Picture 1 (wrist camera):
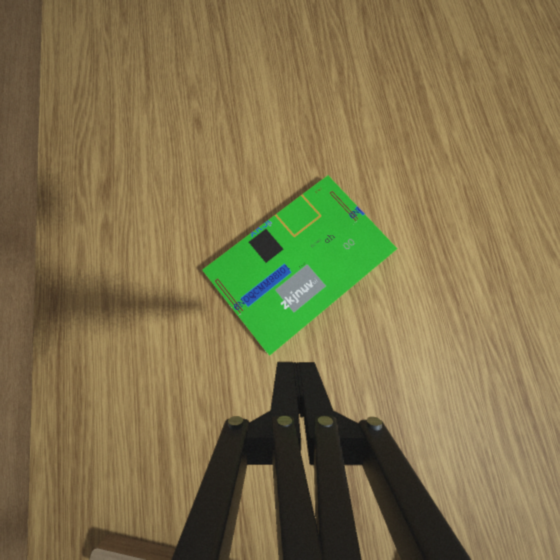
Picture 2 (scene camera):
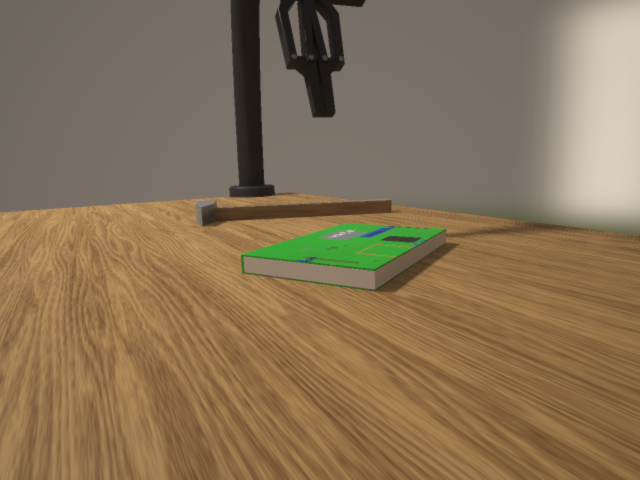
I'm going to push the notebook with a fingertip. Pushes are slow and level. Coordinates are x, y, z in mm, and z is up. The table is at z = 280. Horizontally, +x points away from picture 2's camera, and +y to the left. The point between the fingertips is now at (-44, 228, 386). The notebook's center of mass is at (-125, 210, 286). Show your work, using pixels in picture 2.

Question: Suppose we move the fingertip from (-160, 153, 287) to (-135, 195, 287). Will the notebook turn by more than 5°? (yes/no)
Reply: Center of mass: (355, 248)
Path: (449, 255) to (378, 249)
Looking along the push, its line passes 1 mm left of the center of mass.
That leaves almost no lever to turn it.
Answer: no
